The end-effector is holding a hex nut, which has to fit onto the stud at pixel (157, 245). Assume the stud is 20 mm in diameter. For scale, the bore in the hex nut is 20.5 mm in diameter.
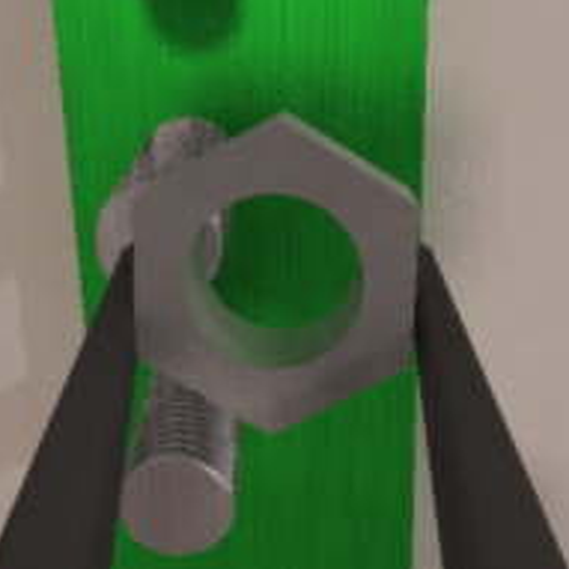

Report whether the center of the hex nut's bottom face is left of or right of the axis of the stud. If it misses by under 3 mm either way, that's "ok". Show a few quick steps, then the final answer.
Leading end at [280, 254], stud at [157, 245]
Gap along the axis ≈ 20.3 mm
Pushed straight on, it lands at [279, 214]
Its miss has a component of 113.7 px right
Scale that way ≈ 6.63 px/mm
Offset = 113.7 / 6.63 = 17.1 mm
Answer: Right
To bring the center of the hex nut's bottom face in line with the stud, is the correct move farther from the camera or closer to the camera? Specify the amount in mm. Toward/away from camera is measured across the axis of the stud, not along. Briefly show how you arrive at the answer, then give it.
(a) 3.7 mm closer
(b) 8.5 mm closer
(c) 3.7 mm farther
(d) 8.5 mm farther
Leading end at [280, 254], stud at [157, 245]
Gap along the axis ≈ 20.3 mm
Pushed straight on, it lands at [279, 214]
Its miss has a component of 54.2 px closer to the camera
Scale that way ≈ 6.37 px/mm
Offset = 54.2 / 6.37 = 8.5 mm
Answer: d
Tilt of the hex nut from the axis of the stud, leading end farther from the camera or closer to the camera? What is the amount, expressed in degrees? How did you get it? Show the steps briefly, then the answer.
Leading end at [280, 254]
10 mm back along its center line: [276, 270]
If it were straight, that would be at [281, 278]
The difference has a component of 6.9 px closer to the camera
At about 7.88 px/mm, that's 6.9 / 7.88 = 0.9 mm
Its tail end leans asin(0.9 / 10) = 5° that way, so its leading end points farther from the camera
Answer: 5 degrees farther
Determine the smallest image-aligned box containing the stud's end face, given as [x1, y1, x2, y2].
[98, 187, 217, 300]
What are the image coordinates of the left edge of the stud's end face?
[98, 233]
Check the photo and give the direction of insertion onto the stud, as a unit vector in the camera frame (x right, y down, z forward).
[0.00, -0.34, 0.94]
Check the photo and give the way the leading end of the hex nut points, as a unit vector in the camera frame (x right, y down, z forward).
[0.05, -0.25, 0.97]
